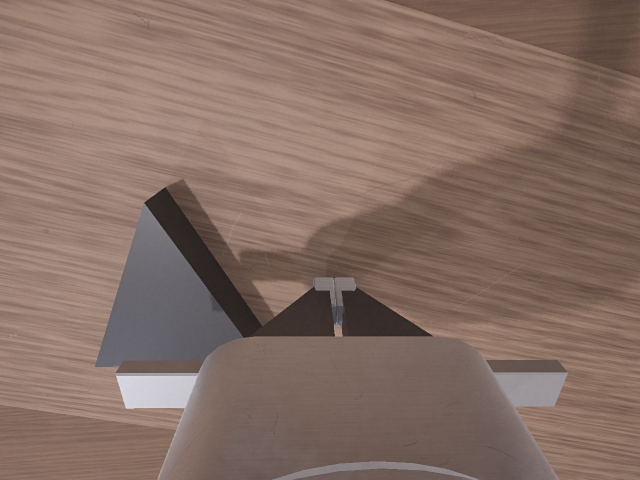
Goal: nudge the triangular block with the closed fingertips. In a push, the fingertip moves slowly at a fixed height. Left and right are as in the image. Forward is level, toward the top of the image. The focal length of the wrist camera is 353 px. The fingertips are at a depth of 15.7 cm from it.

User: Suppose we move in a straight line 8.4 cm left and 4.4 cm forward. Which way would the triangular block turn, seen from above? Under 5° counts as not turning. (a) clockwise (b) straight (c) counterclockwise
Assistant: c

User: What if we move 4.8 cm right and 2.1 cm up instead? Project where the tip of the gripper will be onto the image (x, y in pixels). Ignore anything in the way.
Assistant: (457, 314)

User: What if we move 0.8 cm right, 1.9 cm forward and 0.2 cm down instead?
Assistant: (352, 246)

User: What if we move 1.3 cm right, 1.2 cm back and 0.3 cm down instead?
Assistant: (360, 305)
